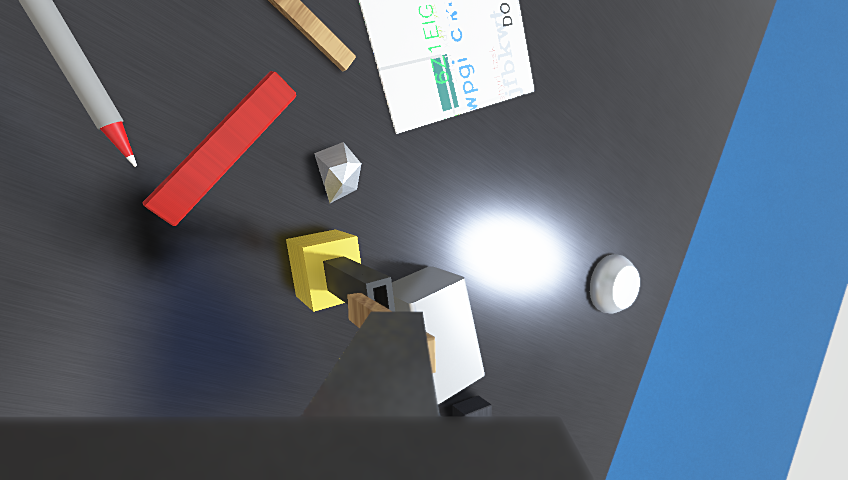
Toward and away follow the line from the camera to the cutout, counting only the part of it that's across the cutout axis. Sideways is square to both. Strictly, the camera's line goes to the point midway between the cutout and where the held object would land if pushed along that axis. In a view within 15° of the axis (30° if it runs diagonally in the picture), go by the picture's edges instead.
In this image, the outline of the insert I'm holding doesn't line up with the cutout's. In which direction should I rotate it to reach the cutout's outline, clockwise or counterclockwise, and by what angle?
Counterclockwise, 7°.
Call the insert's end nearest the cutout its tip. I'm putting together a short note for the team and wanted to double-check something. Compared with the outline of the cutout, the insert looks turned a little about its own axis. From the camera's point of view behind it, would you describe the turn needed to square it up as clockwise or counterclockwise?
Counterclockwise
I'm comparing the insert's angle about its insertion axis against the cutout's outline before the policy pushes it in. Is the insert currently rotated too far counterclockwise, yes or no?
No.
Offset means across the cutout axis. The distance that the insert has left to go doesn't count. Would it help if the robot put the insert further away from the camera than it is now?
Yes
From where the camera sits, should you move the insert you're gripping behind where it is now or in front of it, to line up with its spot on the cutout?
Behind
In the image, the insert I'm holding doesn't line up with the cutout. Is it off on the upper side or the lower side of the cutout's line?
lower
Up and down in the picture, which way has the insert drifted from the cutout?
Down
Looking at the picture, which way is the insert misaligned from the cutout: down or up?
Down
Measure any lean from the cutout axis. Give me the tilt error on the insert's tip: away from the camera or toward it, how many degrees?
Away from the camera, 5°
